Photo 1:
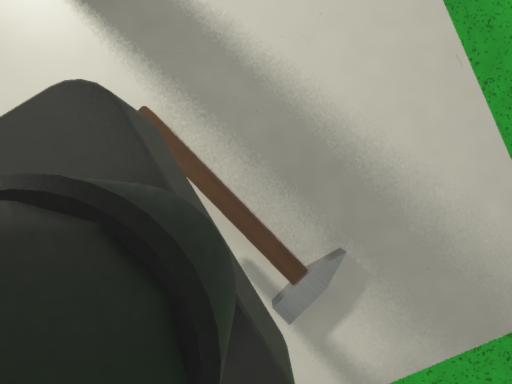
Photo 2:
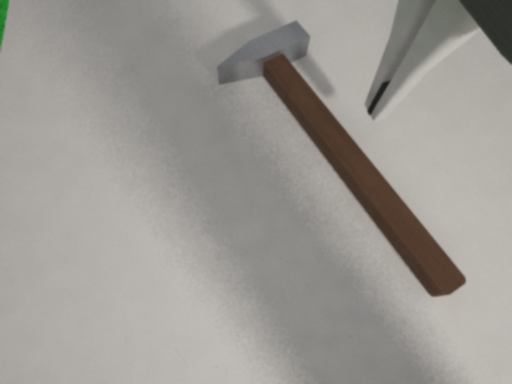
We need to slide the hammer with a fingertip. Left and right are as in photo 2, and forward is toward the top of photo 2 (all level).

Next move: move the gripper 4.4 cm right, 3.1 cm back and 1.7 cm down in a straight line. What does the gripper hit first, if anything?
Nothing
